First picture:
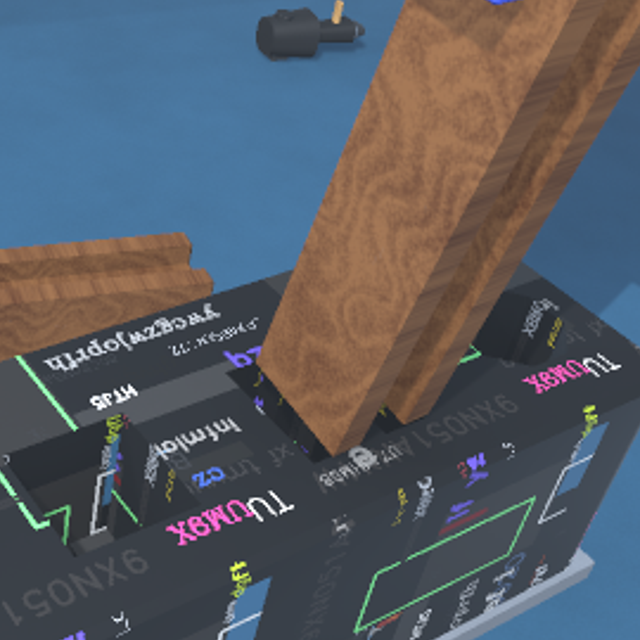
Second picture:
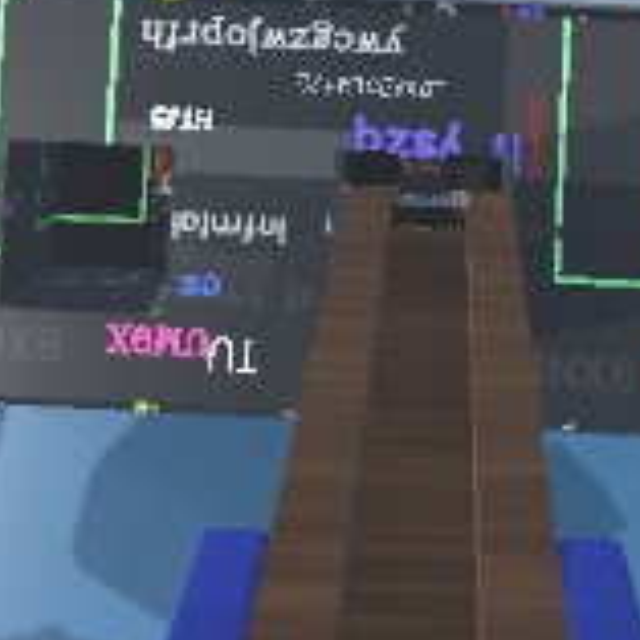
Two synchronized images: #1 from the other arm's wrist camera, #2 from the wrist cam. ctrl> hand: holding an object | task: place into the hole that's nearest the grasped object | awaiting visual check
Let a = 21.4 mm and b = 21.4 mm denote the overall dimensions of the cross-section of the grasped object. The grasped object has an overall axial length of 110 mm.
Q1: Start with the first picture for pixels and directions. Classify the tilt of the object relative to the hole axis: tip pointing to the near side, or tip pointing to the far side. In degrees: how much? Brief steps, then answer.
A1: If it were straight, the object would be seen about 50° from end-on
It's seen about 44° from end-on
Its back end leans 50 - 44 = 6° to the near side, so its tip points to the far side
Final answer: far side, 6°
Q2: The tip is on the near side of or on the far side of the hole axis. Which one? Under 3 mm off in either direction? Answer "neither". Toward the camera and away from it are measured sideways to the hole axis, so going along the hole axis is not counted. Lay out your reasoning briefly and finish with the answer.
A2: Tip at [339, 391], hole at [323, 394]
Gap along the axis ≈ 2.1 mm
Pushed straight in, it lands at [337, 400]
Its miss has a component of 1.8 px to the near side
Scale that way ≈ 3.77 px/mm
Offset = 1.8 / 3.77 = 0.5 mm
Final answer: neither
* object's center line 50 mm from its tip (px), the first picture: [452, 169]
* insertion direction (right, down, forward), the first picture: [-0.09, 0.78, 0.62]
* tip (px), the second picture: [428, 263]
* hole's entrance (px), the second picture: [420, 243]
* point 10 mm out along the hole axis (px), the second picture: [420, 258]
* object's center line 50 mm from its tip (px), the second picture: [420, 449]
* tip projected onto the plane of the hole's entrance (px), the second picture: [428, 260]
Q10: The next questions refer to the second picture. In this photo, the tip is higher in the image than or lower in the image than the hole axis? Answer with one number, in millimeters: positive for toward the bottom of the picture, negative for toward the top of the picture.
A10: 2.2
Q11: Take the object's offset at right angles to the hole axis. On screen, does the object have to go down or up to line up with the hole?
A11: Up
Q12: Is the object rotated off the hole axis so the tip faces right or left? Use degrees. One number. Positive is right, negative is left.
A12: 1
